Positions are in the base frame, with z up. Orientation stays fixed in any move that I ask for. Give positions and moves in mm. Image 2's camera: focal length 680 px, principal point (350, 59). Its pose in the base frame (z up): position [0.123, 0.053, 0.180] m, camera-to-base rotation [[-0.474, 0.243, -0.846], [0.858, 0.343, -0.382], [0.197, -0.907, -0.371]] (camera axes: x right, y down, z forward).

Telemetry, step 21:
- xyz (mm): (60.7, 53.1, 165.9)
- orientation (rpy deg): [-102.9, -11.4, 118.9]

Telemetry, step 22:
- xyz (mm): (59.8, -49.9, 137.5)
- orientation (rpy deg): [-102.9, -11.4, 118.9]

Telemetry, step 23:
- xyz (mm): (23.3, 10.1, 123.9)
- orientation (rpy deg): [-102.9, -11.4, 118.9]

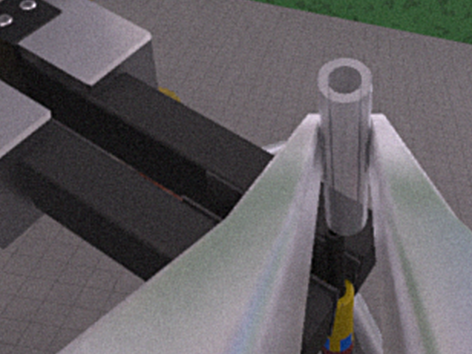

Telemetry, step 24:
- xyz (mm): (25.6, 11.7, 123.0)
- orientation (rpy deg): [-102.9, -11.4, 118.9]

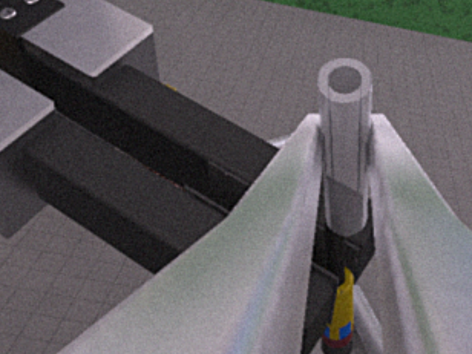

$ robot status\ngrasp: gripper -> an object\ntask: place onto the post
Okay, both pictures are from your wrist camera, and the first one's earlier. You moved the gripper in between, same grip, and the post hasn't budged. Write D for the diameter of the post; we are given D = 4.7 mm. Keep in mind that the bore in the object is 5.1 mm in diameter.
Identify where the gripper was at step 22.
(59.8, -49.9, 137.5)
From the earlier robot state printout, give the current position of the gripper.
(25.6, 11.7, 123.0)
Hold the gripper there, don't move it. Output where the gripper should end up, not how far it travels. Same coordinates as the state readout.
(25.6, 11.7, 123.0)
